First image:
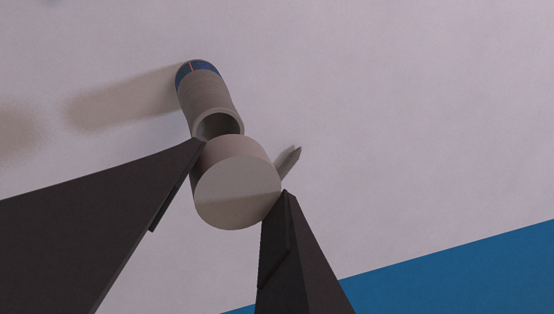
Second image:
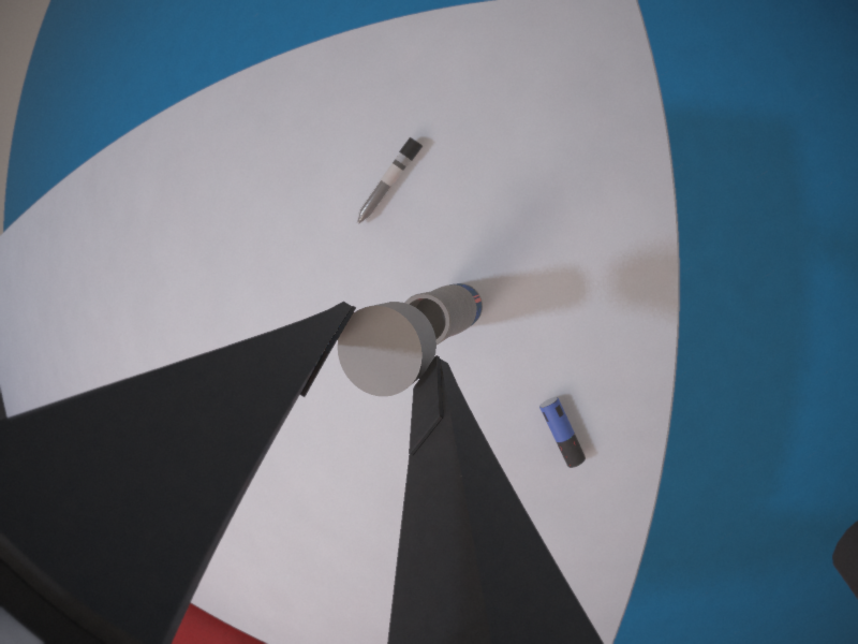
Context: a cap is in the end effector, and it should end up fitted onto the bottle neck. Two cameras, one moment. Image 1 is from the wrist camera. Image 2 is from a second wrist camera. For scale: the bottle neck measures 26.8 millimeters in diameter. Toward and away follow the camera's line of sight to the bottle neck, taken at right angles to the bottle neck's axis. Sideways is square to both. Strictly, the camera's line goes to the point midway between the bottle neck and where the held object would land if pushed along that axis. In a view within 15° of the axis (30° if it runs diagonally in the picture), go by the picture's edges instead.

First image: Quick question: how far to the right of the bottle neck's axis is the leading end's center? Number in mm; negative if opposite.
-1.3
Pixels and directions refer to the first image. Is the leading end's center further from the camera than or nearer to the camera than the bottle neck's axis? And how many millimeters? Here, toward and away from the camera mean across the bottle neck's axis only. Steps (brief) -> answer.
The first image: leading end at (229,170), bottle neck at (218,133)
The second image: leading end at (396,343), bottle neck at (423,320)
Let g be the gap along the axis, d the offset away from the first image's camera, and s the offset to the right in the first image
s ≈ -1.3 mm
In the first image it looks 15.2 mm out along the axis: 0.45 g + 0.89 d + 0.01 s = 15.2
In the second image it looks 4.0 mm across the axis (down is positive): -0.99 d - 0.15 s = 4.0
Solving: g = 41.4 mm, d = -3.8 mm
Answer: 3.8 mm nearer
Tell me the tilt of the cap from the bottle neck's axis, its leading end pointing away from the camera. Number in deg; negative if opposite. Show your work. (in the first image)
If it were straight, the cap would be seen about 33° from end-on
It's seen about 33° from end-on
Its tail end leans 33 - 33 = 0°
Answer: 0
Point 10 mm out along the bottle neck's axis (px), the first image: (222,142)
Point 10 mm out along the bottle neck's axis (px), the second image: (417,323)
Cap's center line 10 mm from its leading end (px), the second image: (386,347)
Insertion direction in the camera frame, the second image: [0.29, -0.13, 0.95]
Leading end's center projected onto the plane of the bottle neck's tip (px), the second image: (428,327)
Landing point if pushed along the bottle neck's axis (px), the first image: (213,127)
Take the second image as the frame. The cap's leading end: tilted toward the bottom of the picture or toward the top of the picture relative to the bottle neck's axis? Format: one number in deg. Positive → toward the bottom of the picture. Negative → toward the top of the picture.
0
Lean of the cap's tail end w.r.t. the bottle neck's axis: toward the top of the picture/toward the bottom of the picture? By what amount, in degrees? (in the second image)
0°
